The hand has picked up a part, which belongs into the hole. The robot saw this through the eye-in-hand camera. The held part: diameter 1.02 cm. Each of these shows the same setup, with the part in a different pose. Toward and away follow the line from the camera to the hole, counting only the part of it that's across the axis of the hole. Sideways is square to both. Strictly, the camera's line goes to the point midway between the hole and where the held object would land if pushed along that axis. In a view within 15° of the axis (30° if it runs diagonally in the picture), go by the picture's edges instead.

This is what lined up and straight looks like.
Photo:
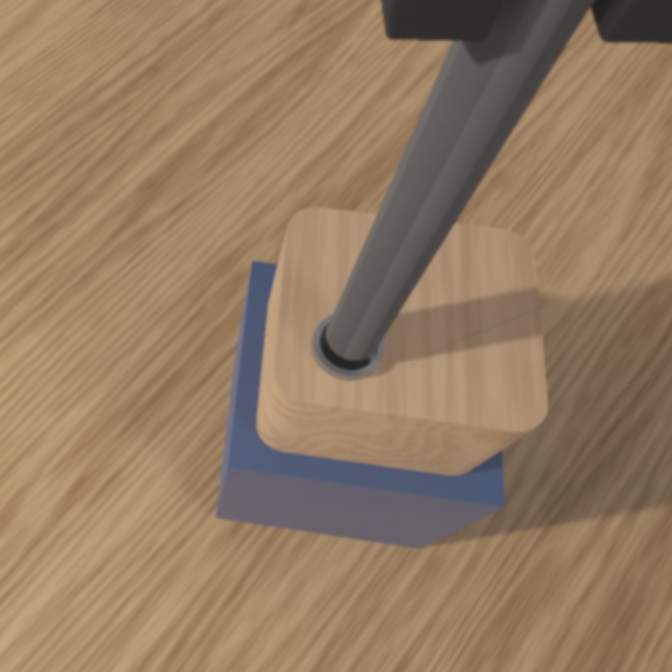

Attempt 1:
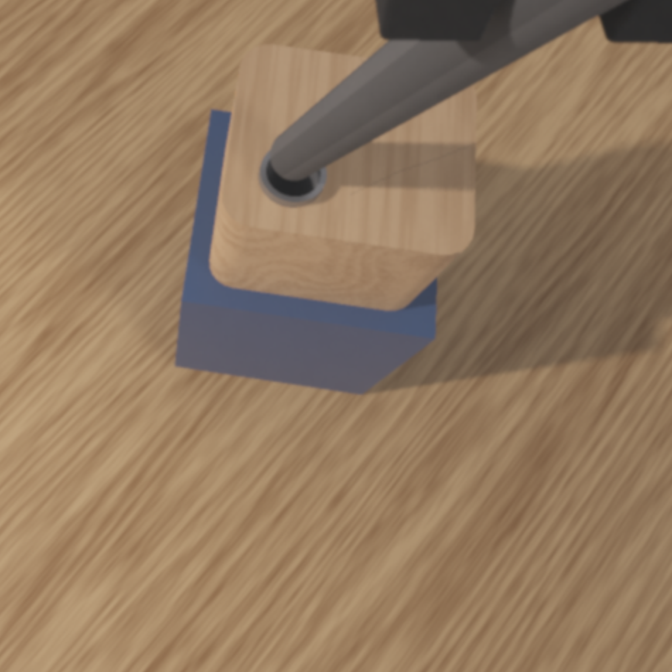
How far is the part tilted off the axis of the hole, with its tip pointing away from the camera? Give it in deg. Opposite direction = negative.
+17
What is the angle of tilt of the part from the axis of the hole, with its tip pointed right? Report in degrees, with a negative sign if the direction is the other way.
-12
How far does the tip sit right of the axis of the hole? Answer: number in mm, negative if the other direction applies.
-1
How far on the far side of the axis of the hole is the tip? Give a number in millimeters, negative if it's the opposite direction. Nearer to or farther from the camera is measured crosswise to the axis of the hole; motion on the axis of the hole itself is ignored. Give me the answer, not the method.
+1
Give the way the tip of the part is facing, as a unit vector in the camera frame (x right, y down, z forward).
[-0.11, -0.04, 0.99]

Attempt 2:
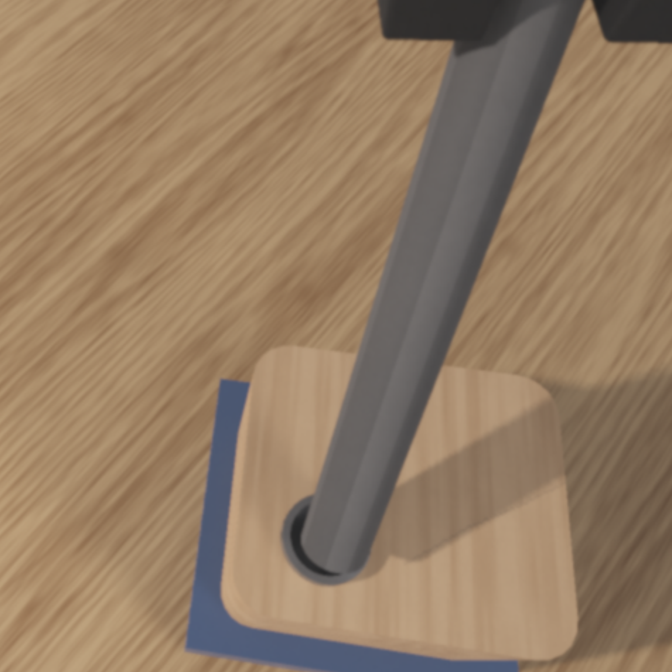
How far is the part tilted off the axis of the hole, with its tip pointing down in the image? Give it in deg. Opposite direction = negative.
+32
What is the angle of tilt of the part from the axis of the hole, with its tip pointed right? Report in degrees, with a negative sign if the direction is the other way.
-7
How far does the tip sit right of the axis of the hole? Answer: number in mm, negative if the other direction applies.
0
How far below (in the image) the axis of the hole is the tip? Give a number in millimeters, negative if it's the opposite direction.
+2
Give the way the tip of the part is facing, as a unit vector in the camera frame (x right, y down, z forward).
[-0.11, 0.84, 0.53]

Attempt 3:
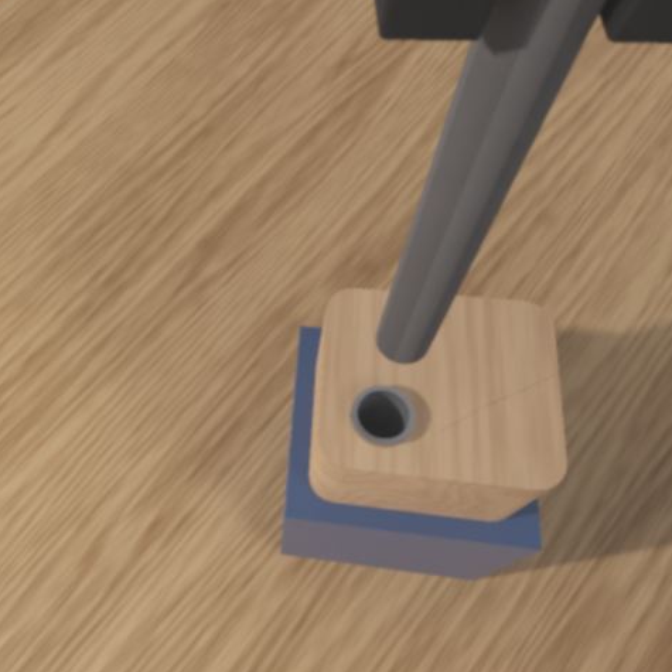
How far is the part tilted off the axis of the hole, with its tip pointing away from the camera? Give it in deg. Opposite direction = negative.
0
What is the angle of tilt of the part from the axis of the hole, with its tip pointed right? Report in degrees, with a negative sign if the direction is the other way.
0
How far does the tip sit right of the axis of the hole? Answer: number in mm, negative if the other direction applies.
-2
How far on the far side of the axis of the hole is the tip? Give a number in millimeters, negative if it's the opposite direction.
+4
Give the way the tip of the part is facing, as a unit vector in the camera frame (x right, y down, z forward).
[0.12, 0.44, 0.89]

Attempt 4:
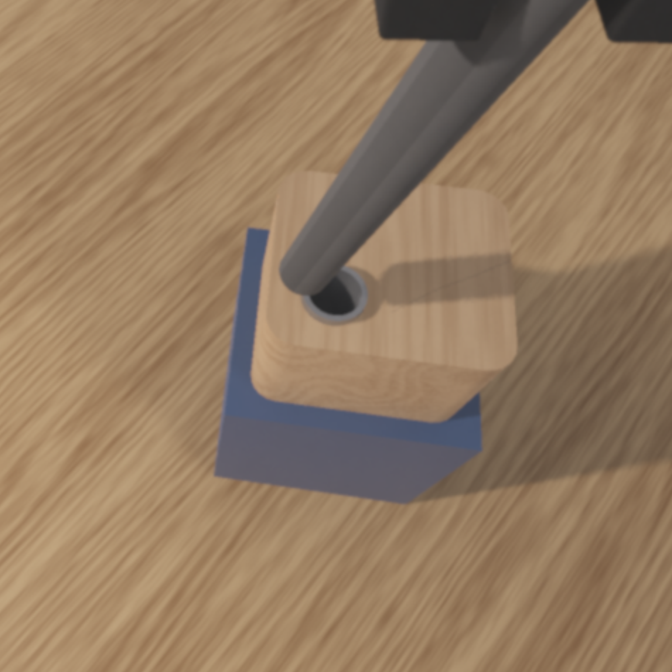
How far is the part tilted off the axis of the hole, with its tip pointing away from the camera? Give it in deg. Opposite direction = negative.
+7
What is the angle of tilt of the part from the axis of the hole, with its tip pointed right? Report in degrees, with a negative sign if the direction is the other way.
-9
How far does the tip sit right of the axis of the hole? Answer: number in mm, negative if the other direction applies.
-7
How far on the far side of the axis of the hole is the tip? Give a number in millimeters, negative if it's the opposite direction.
-5
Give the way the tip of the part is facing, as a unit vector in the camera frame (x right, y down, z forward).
[-0.09, 0.27, 0.96]

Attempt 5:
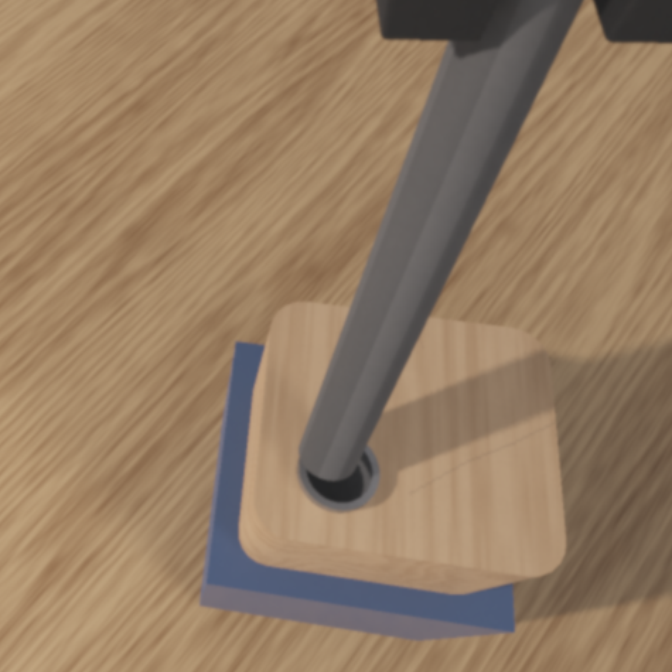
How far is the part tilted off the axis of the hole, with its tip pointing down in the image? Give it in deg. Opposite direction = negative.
+18
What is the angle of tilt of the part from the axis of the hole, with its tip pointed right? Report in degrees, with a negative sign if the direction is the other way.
-5
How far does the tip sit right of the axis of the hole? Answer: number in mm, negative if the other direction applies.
-2
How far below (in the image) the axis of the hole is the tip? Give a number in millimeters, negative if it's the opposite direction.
-2
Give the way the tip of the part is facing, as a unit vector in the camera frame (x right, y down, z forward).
[-0.08, 0.70, 0.71]

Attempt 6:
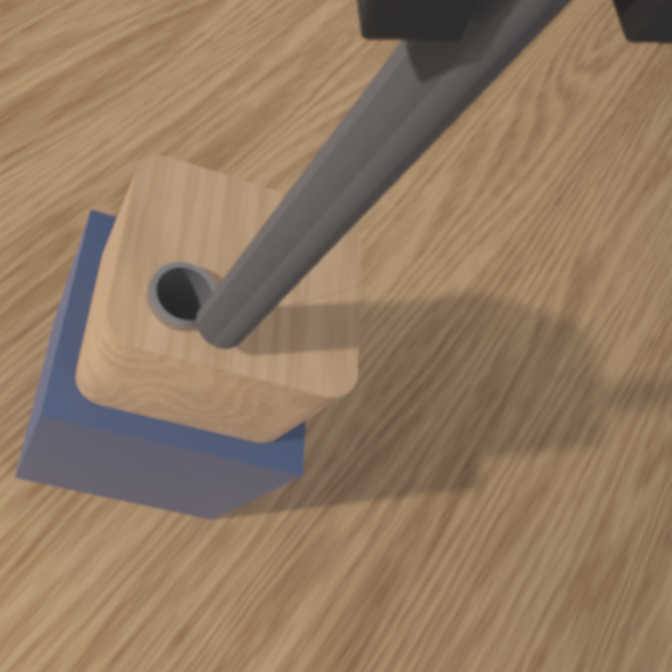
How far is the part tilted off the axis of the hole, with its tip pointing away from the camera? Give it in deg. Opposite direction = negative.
0
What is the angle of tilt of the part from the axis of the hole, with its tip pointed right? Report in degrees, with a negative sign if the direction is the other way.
0
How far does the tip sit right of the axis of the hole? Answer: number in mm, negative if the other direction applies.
+9
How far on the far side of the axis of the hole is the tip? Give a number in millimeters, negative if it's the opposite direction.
-2
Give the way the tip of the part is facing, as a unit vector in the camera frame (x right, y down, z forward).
[-0.28, 0.41, 0.87]

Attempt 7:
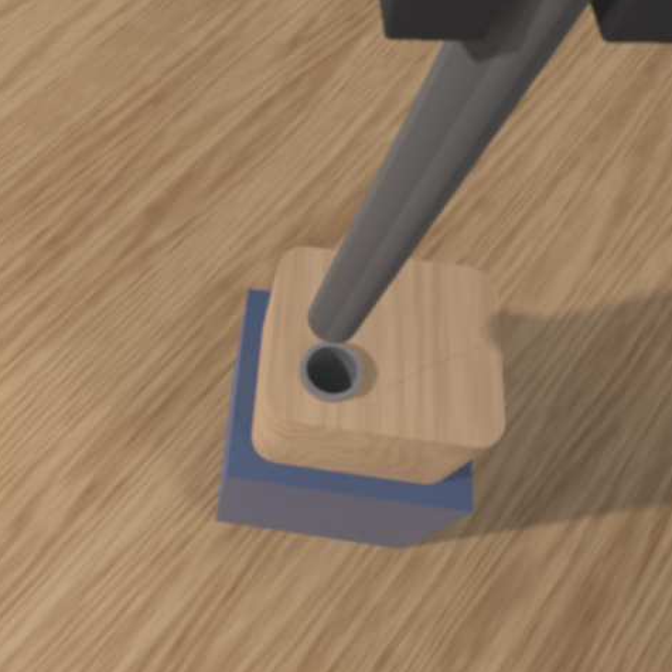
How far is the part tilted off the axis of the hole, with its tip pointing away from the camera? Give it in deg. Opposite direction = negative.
+1
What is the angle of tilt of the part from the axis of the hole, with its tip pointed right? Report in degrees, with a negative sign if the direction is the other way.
-3
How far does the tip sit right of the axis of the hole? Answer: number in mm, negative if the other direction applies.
-4
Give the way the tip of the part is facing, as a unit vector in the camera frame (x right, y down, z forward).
[-0.03, 0.39, 0.92]
